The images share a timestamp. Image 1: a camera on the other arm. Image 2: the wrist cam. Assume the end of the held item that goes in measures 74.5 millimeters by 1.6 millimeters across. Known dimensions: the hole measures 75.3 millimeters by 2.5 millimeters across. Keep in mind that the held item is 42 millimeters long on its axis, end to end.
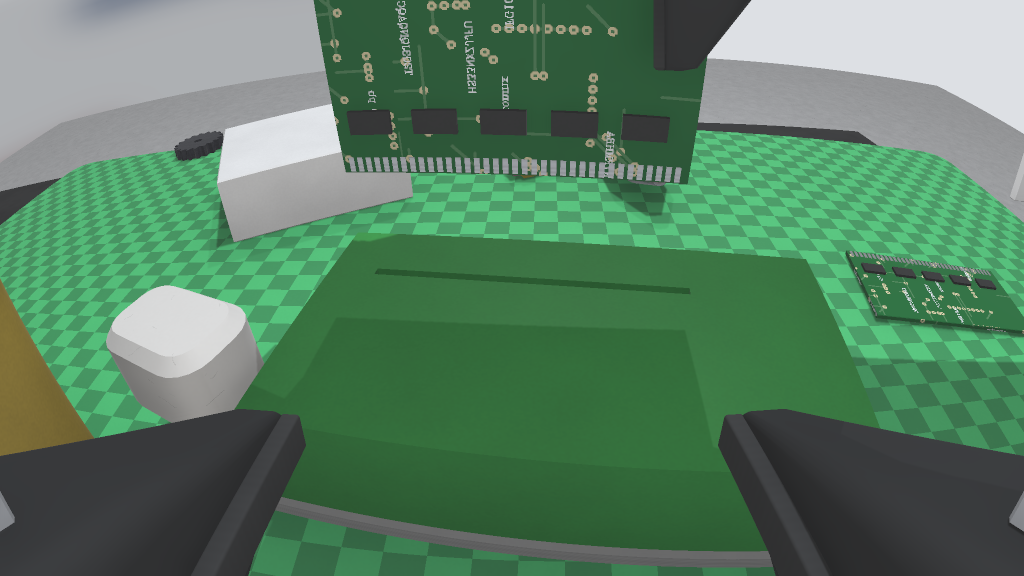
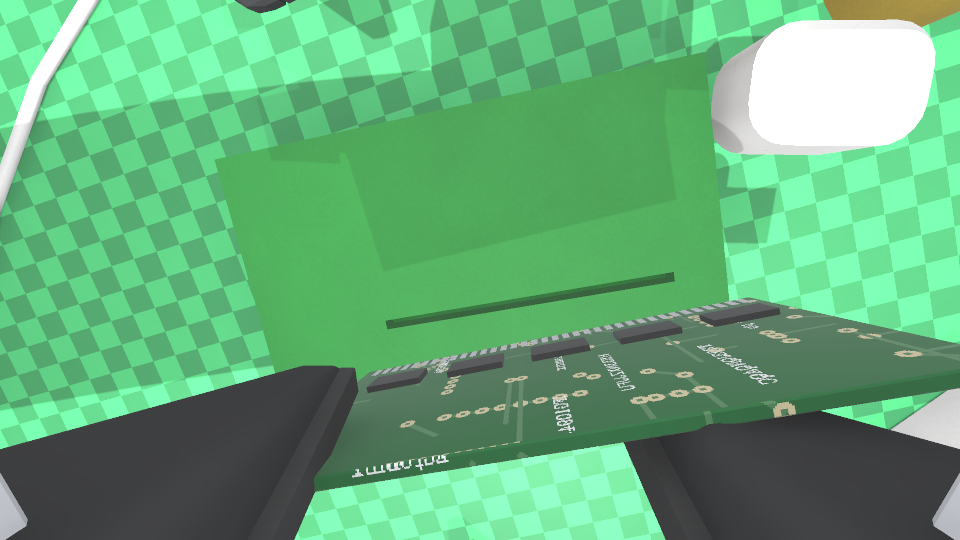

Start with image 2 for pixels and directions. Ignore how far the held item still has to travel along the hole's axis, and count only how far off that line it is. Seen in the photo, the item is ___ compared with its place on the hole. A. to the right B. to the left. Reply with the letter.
A

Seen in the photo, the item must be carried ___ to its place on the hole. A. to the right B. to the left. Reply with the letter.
B

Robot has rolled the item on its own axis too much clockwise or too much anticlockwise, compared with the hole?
anticlockwise

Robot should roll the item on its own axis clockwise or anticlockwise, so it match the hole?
clockwise

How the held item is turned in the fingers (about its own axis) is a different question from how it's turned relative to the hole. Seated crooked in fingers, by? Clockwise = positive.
-12.8°

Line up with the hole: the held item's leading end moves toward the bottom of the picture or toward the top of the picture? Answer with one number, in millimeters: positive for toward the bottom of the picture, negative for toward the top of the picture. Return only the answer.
-1.2

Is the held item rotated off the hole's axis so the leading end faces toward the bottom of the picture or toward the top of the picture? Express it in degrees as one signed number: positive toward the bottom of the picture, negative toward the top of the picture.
6.4

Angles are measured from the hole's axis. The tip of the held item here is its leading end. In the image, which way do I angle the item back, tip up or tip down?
Tip up

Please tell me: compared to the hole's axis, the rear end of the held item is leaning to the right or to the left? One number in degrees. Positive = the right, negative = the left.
-2.6

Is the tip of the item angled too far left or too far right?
Too far right
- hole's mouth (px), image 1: [528, 280]
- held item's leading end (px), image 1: [512, 173]
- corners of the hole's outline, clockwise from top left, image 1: [380, 268], [686, 287], [687, 294], [377, 274]
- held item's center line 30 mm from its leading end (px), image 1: [508, 36]
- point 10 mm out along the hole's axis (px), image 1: [527, 243]
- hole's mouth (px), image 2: [525, 301]
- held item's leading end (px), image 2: [548, 340]
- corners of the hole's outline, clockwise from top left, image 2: [388, 320], [670, 272], [671, 281], [390, 328]
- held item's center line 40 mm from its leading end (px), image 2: [572, 434]
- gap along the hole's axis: 26.0 mm
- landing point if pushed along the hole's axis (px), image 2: [538, 306]
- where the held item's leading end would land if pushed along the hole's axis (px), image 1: [515, 275]
